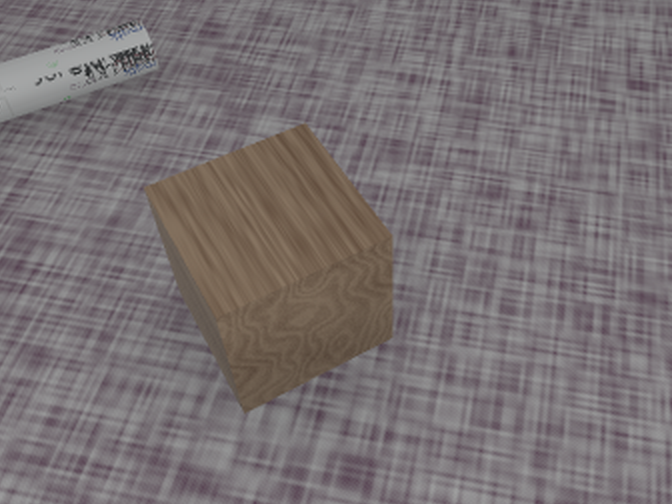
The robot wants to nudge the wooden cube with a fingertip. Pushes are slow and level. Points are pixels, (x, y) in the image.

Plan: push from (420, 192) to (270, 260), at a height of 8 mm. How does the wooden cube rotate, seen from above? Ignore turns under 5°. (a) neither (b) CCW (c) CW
b
